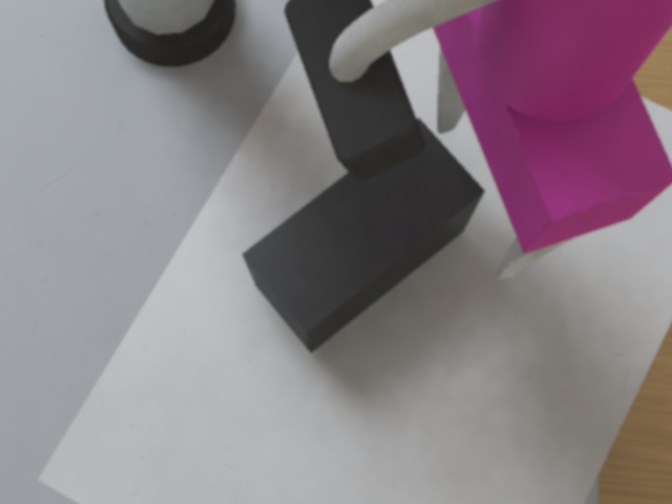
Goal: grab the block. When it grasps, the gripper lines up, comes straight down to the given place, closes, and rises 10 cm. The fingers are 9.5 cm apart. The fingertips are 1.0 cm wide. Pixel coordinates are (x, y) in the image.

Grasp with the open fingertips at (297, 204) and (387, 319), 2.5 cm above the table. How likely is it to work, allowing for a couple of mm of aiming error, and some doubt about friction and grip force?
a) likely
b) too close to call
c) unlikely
a
